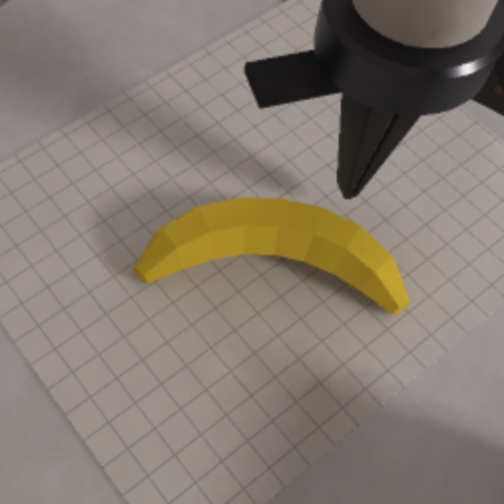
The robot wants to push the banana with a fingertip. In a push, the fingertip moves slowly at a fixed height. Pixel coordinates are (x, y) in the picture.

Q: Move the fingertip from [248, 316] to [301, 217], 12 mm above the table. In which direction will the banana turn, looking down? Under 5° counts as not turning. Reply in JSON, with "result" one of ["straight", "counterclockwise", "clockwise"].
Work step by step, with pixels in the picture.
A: In the picture, it goes mostly up.
The center of mass is at [274, 240].
The push's line passes right of the center of mass.
Pushing up, right of the center of mass, turns it counterclockwise.
Answer: {"result": "counterclockwise"}
